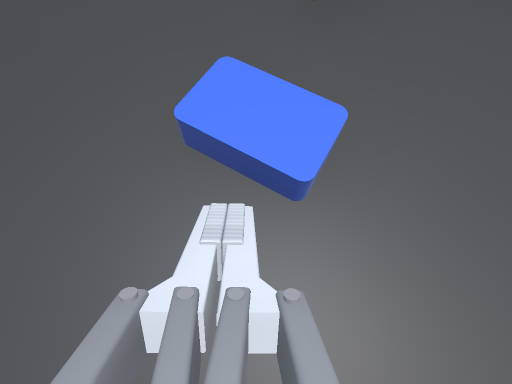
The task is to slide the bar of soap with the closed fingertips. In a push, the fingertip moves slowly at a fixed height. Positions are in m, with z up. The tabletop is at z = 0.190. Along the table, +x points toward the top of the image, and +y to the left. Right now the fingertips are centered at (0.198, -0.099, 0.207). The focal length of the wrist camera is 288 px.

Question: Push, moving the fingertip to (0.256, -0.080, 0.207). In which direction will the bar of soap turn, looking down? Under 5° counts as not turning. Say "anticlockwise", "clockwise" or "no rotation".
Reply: clockwise

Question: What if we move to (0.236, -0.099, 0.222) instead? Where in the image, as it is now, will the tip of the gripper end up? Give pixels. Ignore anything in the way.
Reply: (229, 135)
